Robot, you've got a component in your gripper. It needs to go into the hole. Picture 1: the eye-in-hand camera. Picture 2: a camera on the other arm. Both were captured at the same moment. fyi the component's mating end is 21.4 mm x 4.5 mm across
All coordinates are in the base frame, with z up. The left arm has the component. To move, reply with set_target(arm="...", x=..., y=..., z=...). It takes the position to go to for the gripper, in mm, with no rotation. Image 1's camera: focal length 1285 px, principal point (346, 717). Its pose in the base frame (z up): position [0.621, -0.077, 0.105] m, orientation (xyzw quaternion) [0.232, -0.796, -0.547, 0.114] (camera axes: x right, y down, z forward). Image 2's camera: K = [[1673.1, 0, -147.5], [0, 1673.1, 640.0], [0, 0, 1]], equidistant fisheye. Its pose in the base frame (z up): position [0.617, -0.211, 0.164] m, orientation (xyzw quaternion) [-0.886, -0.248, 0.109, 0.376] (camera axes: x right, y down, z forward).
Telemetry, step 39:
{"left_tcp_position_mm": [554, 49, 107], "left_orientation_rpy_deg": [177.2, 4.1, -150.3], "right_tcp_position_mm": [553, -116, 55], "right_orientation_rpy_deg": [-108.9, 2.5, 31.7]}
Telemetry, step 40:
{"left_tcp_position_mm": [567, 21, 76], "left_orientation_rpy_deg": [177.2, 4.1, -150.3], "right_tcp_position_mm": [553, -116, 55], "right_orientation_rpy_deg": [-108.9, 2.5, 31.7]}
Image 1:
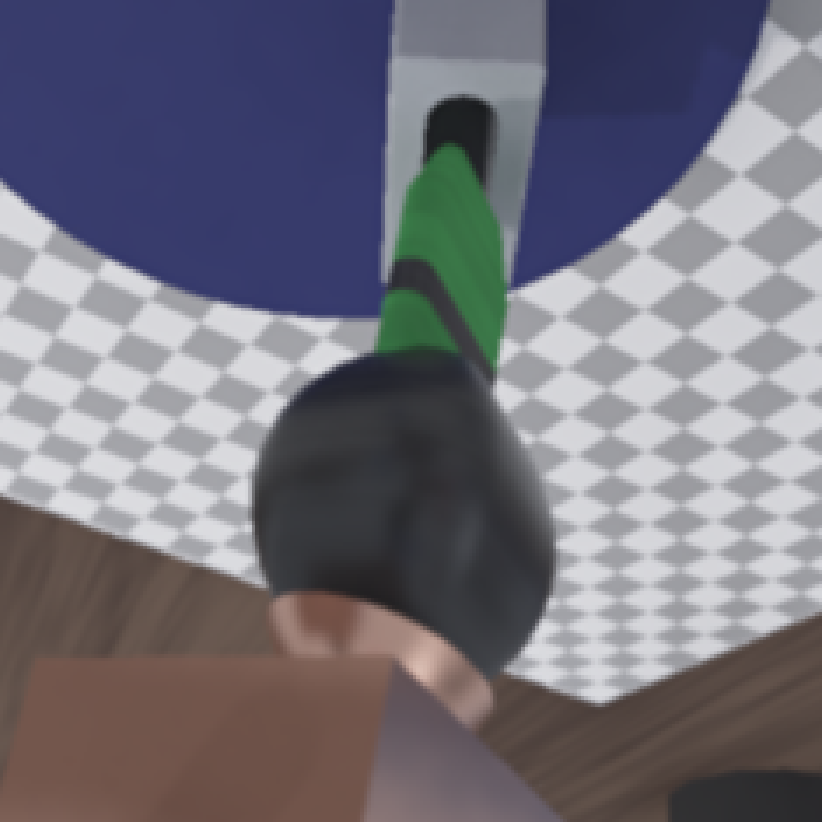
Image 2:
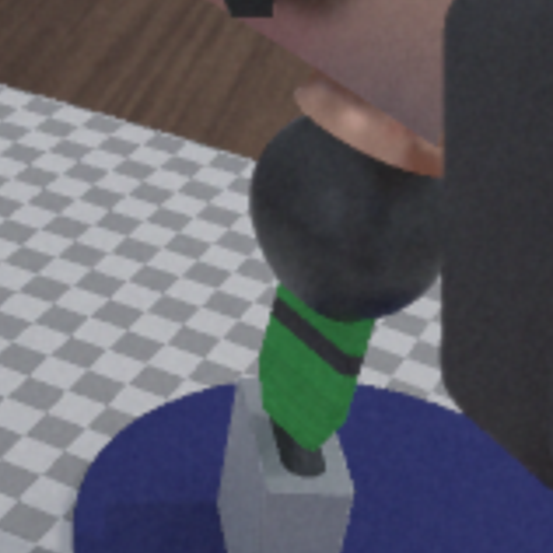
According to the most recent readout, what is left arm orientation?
[177.2, 4.1, -150.3]
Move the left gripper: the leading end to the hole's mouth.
set_target(arm="left", x=567, y=23, z=74)
